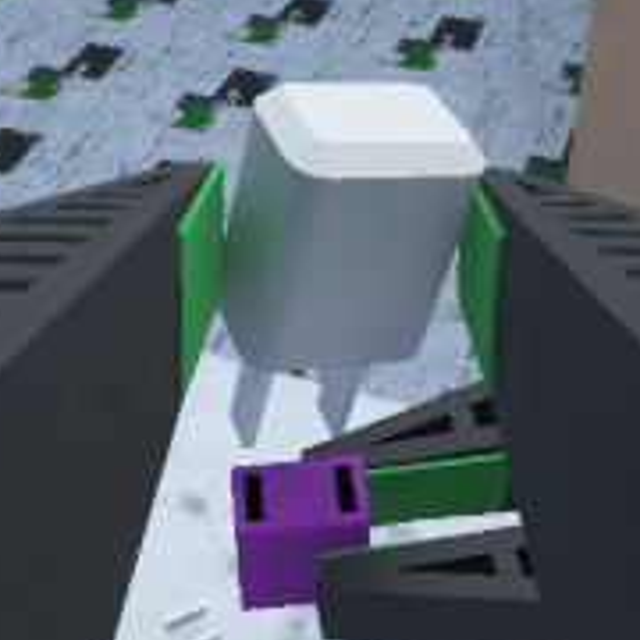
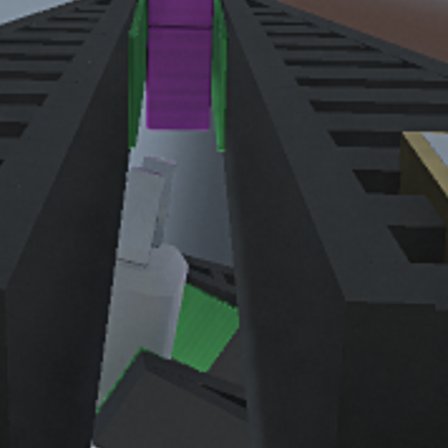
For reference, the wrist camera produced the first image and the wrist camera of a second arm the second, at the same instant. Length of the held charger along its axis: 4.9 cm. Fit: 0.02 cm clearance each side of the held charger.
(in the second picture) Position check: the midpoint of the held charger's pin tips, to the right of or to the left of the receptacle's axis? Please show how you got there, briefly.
Tip at (154, 163), receptacle at (176, 110)
Gap along the axis ≈ 10.9 mm
Pushed straight in, it lands at (155, 107)
Its miss has a component of 20.8 px to the left
Scale that way ≈ 5.61 px/mm
Offset = 20.8 / 5.61 = 3.7 mm
=> left
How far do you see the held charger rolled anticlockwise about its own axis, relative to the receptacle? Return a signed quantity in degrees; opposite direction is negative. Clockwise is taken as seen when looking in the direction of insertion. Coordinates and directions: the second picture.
13
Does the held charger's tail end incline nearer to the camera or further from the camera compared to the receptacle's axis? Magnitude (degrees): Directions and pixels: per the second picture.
nearer, 14°
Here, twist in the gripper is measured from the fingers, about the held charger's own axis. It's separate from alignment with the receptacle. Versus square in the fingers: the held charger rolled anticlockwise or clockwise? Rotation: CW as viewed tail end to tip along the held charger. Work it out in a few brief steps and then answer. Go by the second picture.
Across its tip, its midline runs from (138, 159) to (171, 167)
Square in the fingers, that would run from (138, 161) to (171, 166)
So it's rolled about 23° anticlockwise
=> anticlockwise
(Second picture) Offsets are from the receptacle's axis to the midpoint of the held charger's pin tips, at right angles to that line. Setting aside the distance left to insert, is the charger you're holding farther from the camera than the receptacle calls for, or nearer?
Farther
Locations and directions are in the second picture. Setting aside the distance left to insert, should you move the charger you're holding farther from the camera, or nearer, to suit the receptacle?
Nearer
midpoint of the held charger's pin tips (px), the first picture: (285, 427)
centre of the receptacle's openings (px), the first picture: (299, 492)
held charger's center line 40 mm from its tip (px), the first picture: (356, 179)
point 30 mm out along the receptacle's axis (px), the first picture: (300, 362)
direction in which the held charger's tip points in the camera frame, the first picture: [-0.20, 0.81, 0.55]
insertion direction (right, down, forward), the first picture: [0.01, 0.69, 0.72]
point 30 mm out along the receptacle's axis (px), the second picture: (173, 262)
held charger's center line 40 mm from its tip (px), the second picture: (113, 378)
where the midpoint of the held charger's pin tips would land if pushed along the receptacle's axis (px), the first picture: (285, 470)
